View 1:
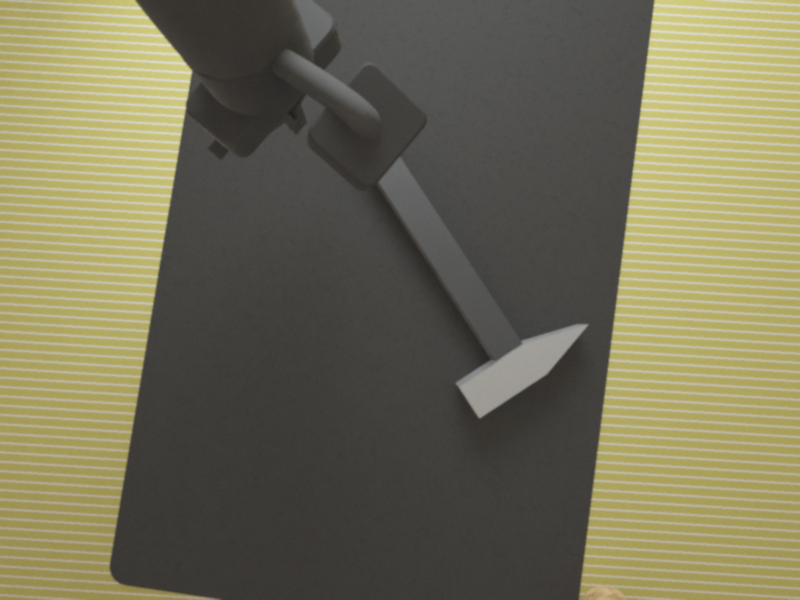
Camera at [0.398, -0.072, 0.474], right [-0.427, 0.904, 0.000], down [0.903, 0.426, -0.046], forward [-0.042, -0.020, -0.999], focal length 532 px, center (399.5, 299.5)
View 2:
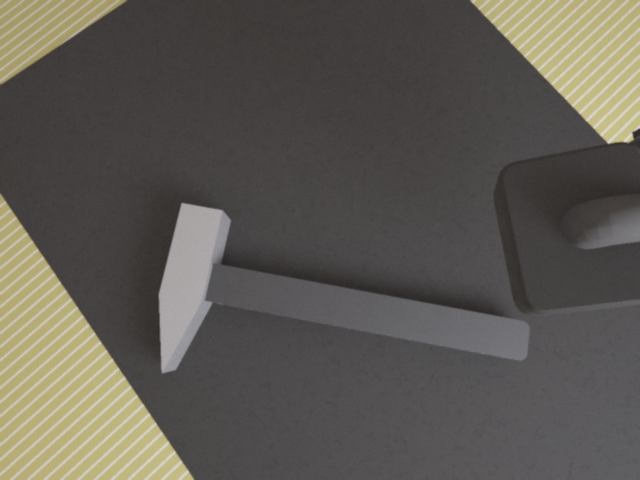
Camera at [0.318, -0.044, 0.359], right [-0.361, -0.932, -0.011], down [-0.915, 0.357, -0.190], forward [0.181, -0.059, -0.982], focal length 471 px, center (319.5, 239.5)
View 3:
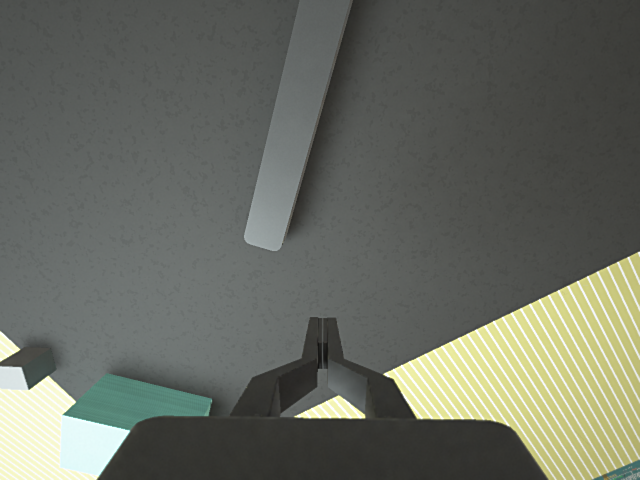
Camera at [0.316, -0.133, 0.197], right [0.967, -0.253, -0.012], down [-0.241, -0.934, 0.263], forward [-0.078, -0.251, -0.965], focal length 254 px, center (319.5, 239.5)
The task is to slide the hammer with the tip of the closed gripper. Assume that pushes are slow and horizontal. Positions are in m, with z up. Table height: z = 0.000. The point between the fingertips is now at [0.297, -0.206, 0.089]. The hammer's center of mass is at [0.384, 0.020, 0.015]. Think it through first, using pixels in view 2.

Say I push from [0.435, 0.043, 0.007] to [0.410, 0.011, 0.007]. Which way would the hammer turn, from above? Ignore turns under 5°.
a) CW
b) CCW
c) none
Center of mass: [211, 277]
Path: [164, 227] to [214, 243]
Looking along the push, its line passes 0.026 m left of the center of mass.
Pushing on the left turns it clockwise.
Answer: a
